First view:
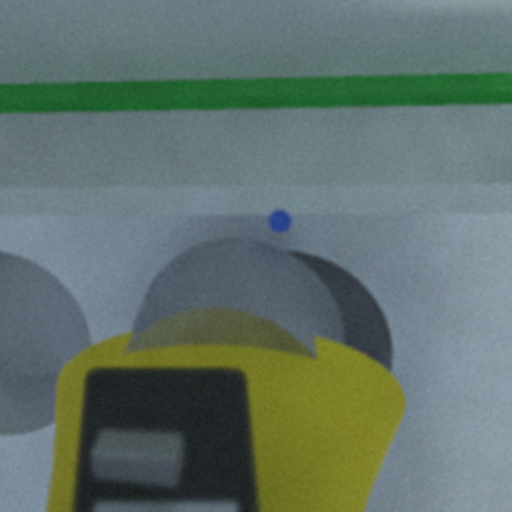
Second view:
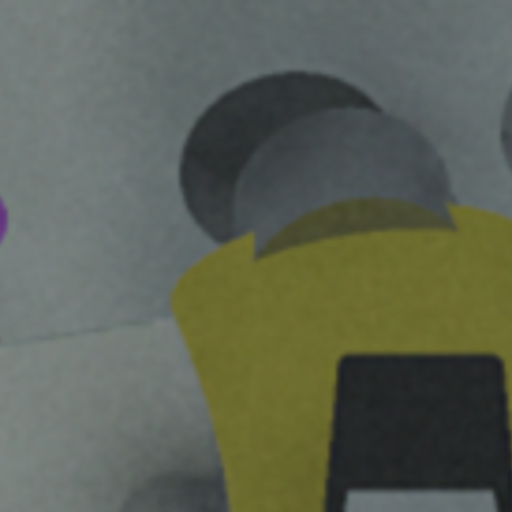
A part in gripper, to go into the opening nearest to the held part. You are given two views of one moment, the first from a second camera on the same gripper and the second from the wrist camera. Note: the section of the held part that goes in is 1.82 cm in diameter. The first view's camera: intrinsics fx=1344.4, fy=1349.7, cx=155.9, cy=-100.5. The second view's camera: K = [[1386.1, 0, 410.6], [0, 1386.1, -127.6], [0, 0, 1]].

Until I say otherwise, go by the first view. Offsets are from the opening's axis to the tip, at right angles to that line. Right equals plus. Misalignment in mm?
-4 mm

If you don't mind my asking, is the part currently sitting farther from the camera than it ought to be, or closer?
closer

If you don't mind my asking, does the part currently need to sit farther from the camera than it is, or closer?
farther

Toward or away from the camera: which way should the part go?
Away from the camera
